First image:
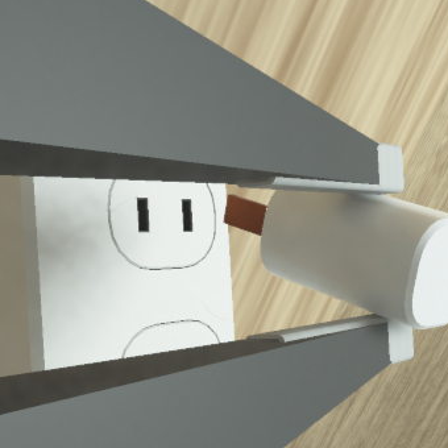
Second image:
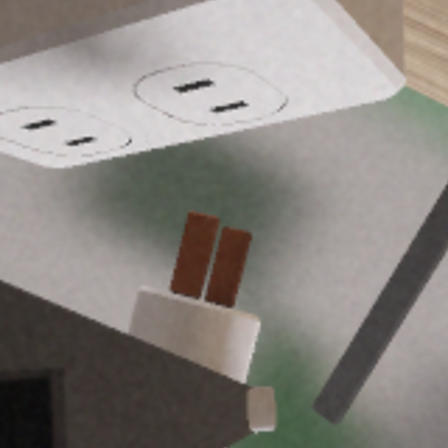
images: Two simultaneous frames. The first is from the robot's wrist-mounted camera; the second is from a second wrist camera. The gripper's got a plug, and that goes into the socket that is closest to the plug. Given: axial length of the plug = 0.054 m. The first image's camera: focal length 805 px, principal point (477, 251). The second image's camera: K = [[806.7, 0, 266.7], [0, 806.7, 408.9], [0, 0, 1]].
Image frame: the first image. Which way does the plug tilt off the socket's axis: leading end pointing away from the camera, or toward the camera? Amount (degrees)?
5° away
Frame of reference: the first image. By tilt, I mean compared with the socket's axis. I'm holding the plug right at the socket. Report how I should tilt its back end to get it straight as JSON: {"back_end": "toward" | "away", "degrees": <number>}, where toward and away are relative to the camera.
{"back_end": "away", "degrees": 5}
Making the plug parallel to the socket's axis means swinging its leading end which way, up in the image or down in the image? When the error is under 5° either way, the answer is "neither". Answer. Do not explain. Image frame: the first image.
down
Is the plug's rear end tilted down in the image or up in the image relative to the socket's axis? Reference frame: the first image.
down
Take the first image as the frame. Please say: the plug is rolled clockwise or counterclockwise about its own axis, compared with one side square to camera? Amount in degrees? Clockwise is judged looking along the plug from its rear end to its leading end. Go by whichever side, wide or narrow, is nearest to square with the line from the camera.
12° counterclockwise
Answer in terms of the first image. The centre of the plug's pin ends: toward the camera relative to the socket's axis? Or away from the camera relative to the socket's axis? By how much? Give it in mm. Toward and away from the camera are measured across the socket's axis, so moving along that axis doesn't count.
2.2 mm away
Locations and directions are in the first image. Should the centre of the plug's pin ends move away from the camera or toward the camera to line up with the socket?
toward
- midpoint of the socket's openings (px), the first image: (165, 215)
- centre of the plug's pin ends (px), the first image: (249, 208)
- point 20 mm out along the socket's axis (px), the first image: (230, 208)
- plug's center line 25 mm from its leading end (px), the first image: (334, 237)
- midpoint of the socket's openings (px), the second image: (211, 97)
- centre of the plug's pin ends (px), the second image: (222, 222)
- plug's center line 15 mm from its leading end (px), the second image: (202, 298)
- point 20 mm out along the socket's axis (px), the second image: (216, 203)
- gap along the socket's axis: 23.2 mm
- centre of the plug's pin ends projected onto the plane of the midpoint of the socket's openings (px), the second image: (217, 101)
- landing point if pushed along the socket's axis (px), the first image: (173, 216)
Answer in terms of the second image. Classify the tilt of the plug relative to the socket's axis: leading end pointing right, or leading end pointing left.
right
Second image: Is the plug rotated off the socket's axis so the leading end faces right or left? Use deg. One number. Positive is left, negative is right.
-17
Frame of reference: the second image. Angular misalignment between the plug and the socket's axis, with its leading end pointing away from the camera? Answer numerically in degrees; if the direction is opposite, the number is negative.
-6
